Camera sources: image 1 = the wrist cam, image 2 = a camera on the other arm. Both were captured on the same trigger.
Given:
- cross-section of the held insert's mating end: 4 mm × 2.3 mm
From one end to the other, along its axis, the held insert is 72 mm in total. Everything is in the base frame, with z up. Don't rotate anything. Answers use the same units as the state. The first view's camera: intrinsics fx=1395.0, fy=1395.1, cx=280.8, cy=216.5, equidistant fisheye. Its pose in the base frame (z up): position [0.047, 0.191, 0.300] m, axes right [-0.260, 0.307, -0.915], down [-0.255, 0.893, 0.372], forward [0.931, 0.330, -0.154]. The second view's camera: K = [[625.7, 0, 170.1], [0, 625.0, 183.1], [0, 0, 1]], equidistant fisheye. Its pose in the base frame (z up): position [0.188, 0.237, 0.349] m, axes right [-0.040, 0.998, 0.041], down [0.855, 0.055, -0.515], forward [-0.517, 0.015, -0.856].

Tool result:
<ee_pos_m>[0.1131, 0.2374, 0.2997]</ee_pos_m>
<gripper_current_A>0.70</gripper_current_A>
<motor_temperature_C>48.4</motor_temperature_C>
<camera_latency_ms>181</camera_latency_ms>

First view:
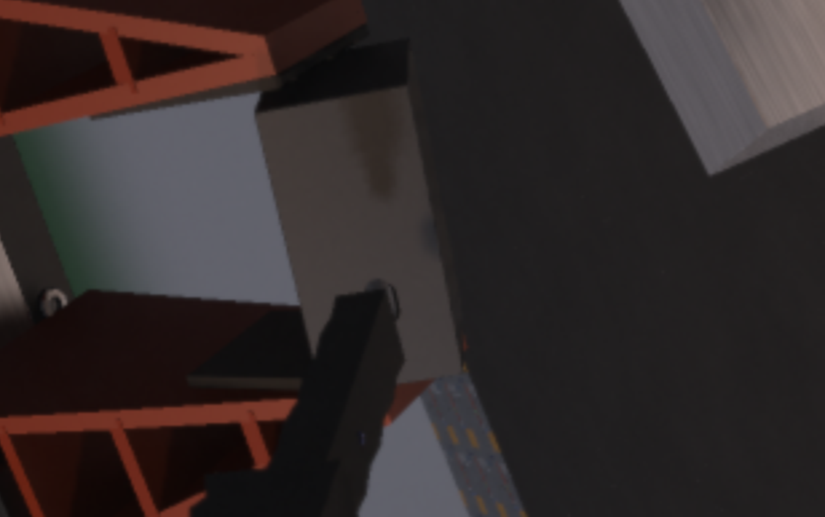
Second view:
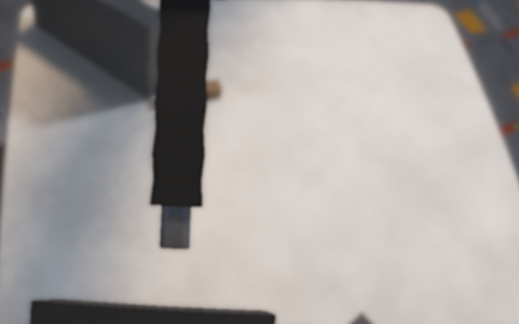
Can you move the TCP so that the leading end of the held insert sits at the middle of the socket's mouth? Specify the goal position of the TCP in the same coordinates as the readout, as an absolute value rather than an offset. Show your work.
Now at [0.1131, 0.2374, 0.2997]
Move by [0.0074, 0.0039, -0.0017]
x: 0.1131 + 0.0074 = 0.1205
y: 0.2374 + 0.0039 = 0.2413
z: 0.2997 - 0.0017 = 0.2980
So: [0.1205, 0.2413, 0.2980]
